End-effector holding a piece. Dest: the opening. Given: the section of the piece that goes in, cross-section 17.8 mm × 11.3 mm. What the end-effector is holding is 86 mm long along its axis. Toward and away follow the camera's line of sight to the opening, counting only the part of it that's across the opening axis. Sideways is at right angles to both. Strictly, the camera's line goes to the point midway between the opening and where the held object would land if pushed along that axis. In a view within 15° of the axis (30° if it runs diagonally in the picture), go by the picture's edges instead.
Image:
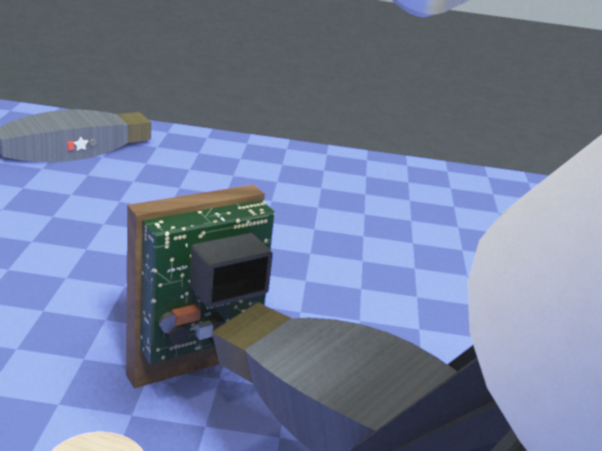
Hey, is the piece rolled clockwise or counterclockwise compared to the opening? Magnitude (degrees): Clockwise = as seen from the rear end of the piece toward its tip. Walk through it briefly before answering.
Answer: Across its tip, its midline runs from (215, 347) to (259, 318)
Matched to the opening, that would run from (214, 342) to (260, 323)
So it's rolled about 11° counterclockwise
Final answer: counterclockwise, 11°
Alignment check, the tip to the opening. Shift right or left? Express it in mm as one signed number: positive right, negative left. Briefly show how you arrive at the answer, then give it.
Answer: Tip at (238, 332), opening at (240, 279)
Gap along the axis ≈ 21.9 mm
Pushed straight in, it lands at (204, 293)
Its miss has a component of 35.9 px left
Scale that way ≈ 3.21 px/mm
Offset = 35.9 / 3.21 = 11.2 mm
Final answer: 11.2
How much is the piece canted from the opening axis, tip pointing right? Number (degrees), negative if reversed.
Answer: -15
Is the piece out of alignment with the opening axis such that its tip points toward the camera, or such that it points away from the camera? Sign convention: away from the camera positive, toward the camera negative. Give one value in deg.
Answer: 2
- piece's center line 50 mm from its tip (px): (367, 400)
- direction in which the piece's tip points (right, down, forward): [-0.69, -0.24, 0.68]
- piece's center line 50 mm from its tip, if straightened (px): (334, 445)
